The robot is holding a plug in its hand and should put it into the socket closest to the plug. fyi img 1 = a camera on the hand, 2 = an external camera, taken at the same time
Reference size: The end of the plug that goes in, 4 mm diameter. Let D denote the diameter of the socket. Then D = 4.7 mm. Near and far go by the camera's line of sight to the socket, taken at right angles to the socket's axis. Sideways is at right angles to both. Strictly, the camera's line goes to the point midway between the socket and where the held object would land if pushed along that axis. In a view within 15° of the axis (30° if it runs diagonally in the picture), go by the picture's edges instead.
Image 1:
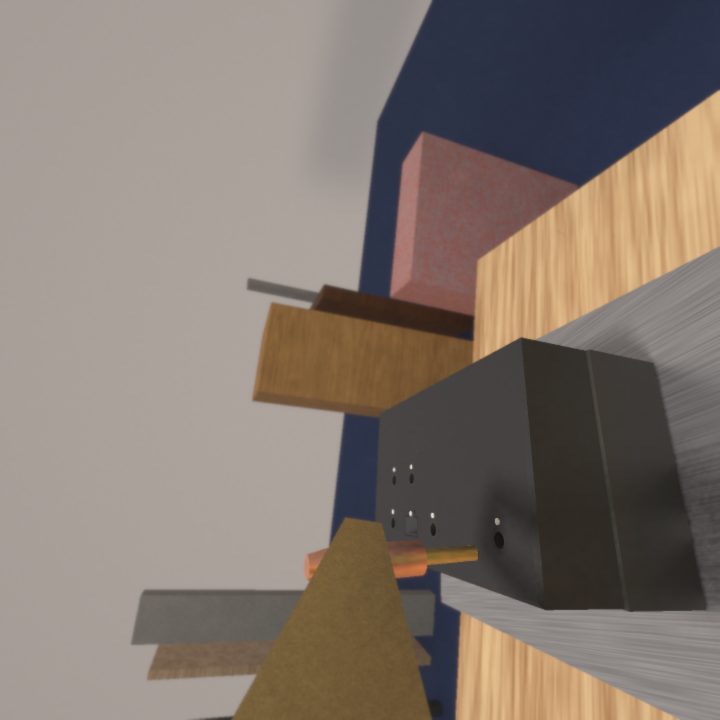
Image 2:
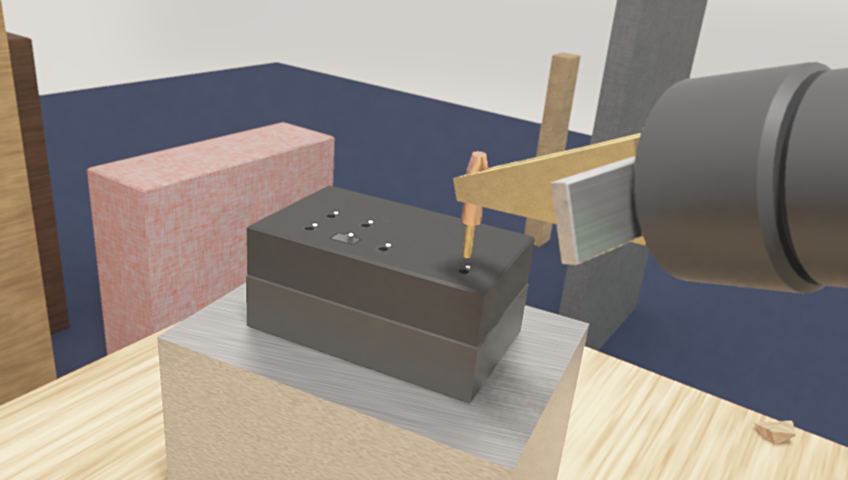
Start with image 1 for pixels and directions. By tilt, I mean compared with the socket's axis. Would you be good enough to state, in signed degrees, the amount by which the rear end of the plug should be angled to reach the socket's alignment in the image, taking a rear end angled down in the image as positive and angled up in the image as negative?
-5.1°
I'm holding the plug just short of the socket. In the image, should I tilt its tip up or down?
Down
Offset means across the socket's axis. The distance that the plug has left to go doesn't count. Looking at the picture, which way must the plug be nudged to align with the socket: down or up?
Up
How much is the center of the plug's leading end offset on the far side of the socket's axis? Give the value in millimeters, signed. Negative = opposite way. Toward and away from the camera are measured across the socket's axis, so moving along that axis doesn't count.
-1
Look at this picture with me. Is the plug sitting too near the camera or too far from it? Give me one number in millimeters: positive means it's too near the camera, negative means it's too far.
+1 mm
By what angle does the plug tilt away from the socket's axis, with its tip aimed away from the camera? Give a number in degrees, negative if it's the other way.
1.4
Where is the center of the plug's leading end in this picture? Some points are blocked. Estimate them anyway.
(475, 552)
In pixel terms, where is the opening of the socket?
(499, 540)
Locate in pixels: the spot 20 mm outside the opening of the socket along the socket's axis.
(439, 537)
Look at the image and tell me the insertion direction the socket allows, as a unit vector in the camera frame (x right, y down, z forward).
[0.95, 0.16, 0.27]
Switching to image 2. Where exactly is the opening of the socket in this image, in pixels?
(463, 271)
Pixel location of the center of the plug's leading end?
(466, 256)
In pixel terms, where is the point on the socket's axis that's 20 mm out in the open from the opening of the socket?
(468, 231)
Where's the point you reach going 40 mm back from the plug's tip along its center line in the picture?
(476, 174)
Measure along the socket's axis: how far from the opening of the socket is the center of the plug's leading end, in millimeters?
9 mm
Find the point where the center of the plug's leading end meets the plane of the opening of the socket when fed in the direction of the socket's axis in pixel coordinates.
(464, 275)
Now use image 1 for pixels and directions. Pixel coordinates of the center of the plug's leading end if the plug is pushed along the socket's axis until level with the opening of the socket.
(503, 553)
